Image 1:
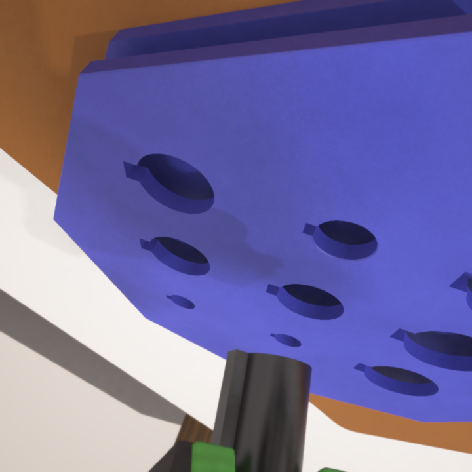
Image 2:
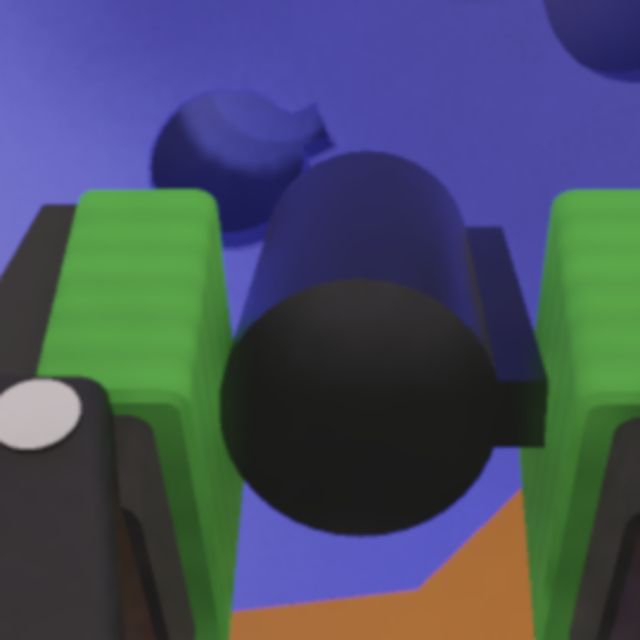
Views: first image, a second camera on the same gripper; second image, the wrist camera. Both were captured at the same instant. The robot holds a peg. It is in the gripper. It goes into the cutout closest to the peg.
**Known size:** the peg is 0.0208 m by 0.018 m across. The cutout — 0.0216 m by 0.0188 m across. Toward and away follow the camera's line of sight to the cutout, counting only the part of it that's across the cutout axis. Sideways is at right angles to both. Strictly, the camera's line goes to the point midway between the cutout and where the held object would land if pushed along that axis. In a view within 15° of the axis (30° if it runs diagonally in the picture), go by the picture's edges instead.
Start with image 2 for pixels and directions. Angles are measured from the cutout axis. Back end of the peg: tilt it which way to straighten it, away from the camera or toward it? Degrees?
Away from the camera, 6°
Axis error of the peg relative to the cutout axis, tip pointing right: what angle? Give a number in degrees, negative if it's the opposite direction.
10
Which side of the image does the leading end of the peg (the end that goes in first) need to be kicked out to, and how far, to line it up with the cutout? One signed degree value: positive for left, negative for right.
10°
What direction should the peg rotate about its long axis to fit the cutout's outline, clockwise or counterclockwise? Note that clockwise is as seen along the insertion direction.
Counterclockwise
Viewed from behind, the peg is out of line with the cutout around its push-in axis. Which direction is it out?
Clockwise
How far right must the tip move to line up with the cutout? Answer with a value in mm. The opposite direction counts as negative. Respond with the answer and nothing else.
-9
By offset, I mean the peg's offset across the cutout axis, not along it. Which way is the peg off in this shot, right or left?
It's off to the right.
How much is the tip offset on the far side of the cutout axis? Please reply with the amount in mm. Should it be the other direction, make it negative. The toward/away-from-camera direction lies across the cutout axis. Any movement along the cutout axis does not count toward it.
0
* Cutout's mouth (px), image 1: [343, 241]
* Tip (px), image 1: [274, 362]
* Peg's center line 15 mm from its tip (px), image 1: [265, 429]
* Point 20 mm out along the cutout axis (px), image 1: [329, 300]
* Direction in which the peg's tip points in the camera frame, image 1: [0.18, -0.87, 0.45]
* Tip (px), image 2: [366, 251]
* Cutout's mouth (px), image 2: [231, 172]
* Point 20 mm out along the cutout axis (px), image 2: [248, 222]
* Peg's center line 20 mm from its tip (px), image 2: [363, 330]
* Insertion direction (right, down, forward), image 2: [-0.17, -0.44, 0.88]
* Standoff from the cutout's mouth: 42 mm
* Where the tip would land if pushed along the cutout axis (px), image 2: [303, 139]
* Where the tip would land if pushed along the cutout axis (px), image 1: [313, 231]
